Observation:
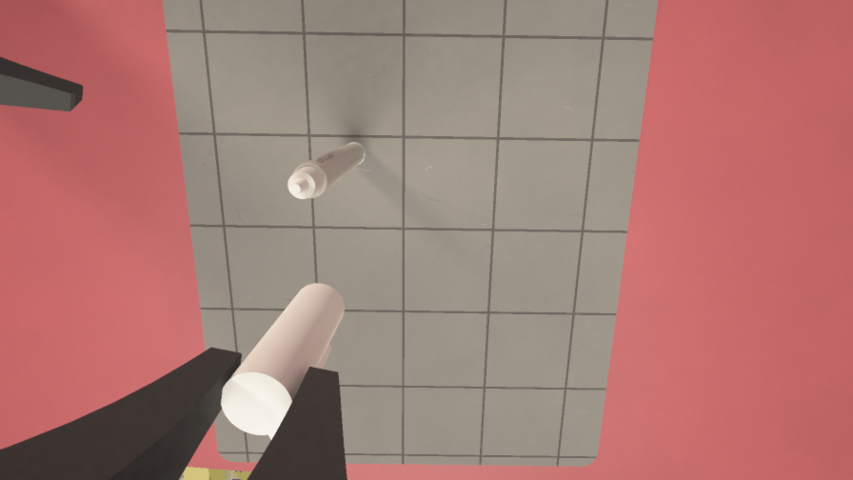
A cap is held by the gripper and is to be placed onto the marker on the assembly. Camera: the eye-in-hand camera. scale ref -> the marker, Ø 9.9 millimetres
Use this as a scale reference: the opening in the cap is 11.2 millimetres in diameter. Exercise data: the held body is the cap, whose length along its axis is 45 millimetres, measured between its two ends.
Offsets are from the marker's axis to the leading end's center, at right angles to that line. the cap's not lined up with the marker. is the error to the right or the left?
to the right

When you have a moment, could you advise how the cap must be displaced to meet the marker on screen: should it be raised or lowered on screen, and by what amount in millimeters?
Raised, 29.9 mm

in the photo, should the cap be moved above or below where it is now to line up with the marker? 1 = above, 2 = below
1

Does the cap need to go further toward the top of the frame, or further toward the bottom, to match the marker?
Further toward the top

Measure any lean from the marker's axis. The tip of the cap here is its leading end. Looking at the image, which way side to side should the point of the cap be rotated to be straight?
Left

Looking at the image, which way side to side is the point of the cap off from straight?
Right
